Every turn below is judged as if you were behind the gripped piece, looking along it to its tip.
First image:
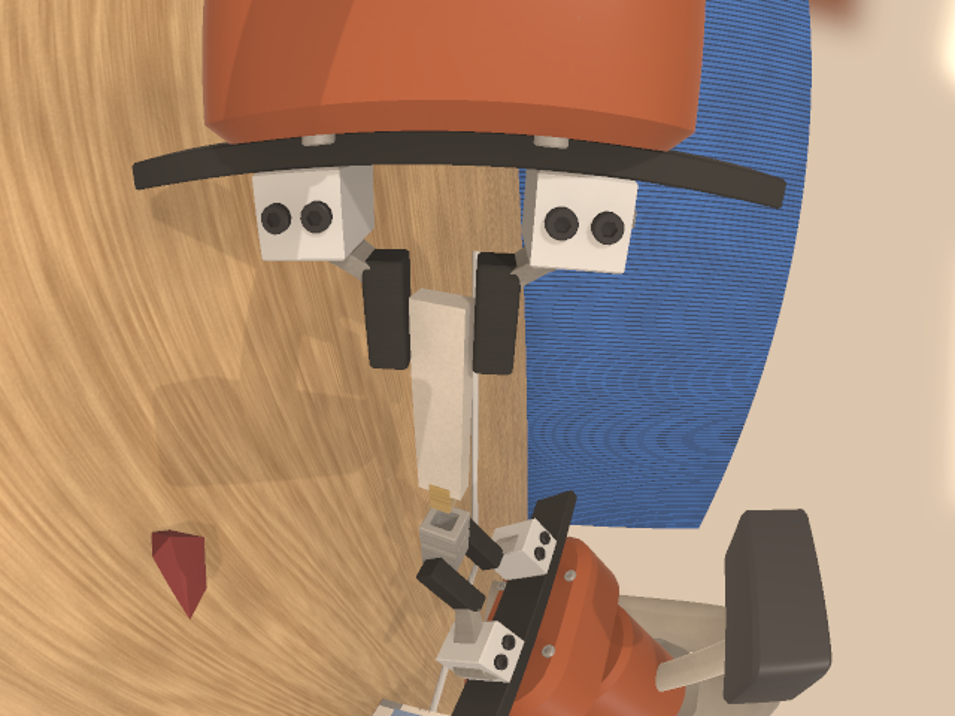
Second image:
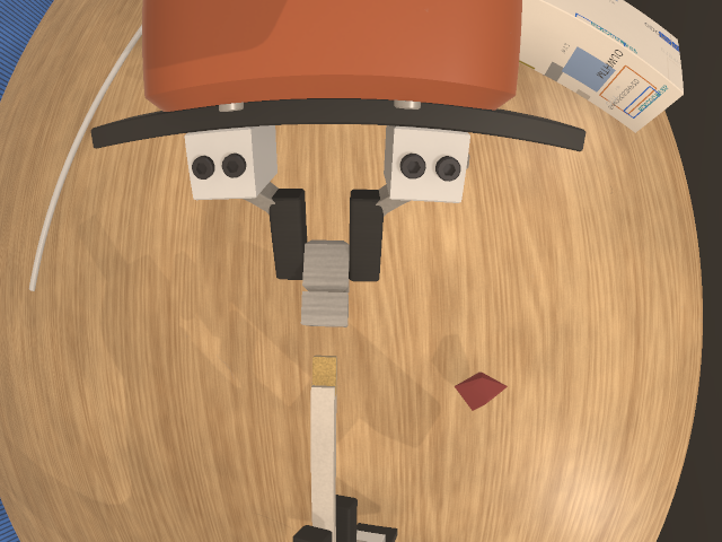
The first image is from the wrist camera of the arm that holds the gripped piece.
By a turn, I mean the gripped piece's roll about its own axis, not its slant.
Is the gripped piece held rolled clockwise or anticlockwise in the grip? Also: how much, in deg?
19 deg clockwise
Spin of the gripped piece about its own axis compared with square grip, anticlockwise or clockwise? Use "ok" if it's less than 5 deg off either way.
clockwise
